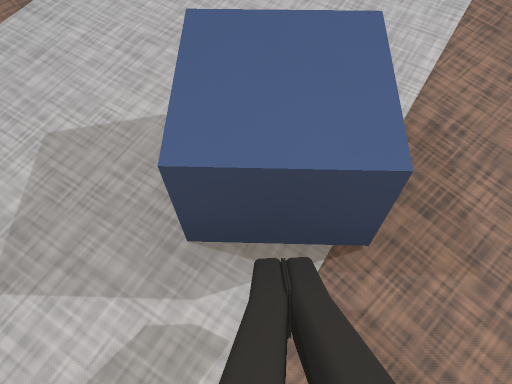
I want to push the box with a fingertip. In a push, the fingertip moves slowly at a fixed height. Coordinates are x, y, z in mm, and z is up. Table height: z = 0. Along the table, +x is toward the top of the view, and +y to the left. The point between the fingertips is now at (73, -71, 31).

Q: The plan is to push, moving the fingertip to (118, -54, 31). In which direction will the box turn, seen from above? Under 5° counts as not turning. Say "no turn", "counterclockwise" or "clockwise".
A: clockwise

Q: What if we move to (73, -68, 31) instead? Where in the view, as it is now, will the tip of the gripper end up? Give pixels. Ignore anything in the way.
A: (276, 280)

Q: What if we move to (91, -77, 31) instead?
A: (298, 234)
